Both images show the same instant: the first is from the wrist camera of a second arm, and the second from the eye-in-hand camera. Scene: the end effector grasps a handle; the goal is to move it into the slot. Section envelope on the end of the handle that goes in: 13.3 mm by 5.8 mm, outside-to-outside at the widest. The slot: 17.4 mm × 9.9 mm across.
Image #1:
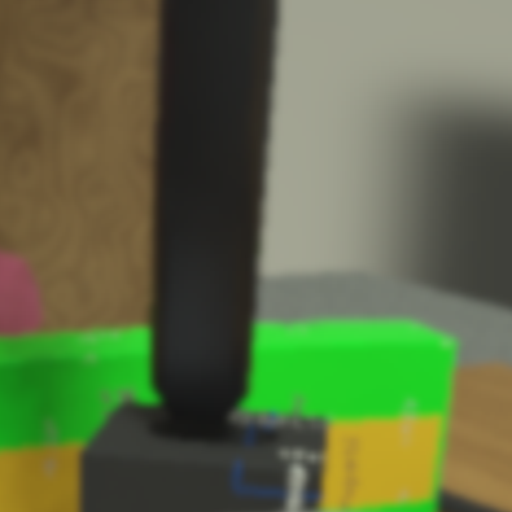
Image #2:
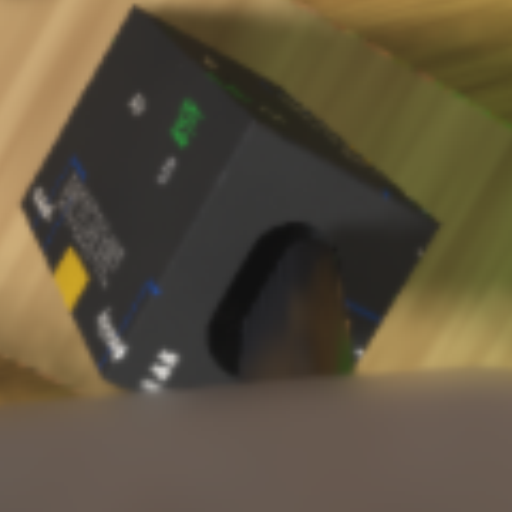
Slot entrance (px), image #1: (212, 431)
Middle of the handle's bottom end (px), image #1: (198, 414)
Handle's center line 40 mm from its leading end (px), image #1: (213, 114)
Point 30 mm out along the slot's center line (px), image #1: (224, 201)
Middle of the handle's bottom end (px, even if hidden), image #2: (290, 292)
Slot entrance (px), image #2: (273, 302)
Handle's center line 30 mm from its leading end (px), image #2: (292, 355)
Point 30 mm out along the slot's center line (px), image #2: (346, 395)
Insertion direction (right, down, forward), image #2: [-0.24, -0.36, 0.90]
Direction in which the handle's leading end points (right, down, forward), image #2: [-0.02, -0.27, 0.96]
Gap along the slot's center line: 2 mm
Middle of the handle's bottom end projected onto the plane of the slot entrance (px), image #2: (286, 286)
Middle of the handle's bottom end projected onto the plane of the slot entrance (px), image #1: (198, 429)

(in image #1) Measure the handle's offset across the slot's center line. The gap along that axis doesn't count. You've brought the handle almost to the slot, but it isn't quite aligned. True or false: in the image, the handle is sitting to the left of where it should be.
True

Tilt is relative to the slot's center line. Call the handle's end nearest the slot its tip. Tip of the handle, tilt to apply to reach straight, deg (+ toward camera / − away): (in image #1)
14°

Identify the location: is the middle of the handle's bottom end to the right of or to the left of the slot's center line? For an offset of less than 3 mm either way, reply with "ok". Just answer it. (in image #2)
ok
